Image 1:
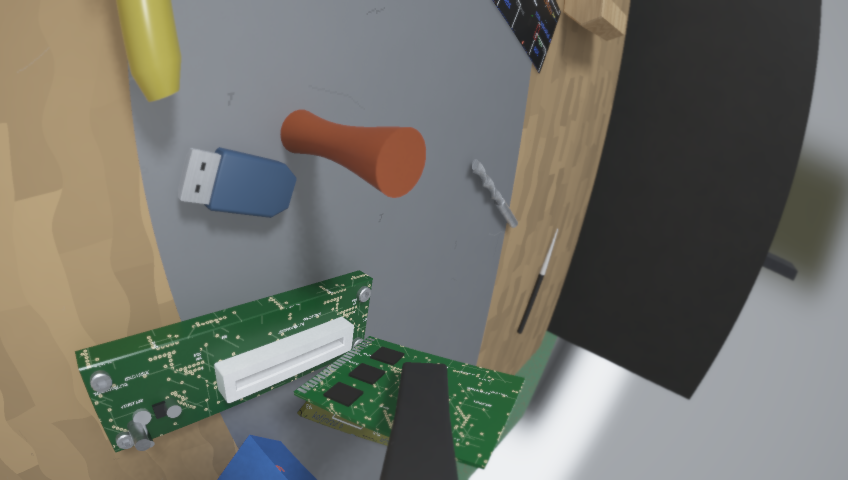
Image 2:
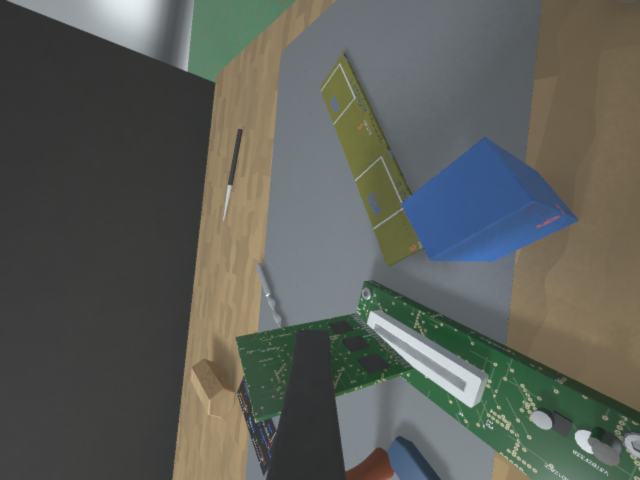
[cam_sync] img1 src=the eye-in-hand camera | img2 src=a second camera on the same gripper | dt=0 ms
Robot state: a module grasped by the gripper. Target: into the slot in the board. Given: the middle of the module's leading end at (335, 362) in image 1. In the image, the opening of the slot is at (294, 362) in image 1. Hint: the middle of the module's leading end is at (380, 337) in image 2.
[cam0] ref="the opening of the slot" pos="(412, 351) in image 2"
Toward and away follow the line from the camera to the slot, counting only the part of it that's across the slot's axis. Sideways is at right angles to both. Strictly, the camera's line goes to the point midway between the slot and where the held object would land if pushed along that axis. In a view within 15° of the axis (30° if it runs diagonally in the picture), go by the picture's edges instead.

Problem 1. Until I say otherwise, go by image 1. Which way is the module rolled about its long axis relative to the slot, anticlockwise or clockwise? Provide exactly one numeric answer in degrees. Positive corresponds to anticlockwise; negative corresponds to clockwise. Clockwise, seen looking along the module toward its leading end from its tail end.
0
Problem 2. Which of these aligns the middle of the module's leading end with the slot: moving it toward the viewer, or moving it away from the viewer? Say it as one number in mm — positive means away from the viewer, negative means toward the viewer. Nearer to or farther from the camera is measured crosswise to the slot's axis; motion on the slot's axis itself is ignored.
-8
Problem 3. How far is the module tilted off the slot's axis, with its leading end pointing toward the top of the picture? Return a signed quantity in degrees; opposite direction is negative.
-16
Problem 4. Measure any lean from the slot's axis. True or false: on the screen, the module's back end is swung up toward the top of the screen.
True
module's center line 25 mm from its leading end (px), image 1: (393, 383)
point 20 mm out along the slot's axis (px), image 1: (329, 394)
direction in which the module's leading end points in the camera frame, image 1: [-0.90, -0.14, 0.41]
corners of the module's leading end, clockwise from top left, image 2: (356, 313), (414, 367), (414, 370), (356, 316)
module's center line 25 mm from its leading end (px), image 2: (335, 349)
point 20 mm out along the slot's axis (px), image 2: (385, 360)
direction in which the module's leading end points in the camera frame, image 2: [0.92, -0.07, 0.38]
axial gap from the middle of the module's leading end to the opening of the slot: 8 mm
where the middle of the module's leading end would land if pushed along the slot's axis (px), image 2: (390, 335)
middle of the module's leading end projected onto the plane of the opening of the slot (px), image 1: (322, 351)
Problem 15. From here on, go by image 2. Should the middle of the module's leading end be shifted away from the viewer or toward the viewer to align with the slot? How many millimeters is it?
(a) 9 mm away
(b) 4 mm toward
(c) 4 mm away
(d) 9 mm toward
d
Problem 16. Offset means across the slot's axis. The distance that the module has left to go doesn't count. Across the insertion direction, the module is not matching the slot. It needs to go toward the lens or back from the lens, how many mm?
Toward the lens, 9 mm.
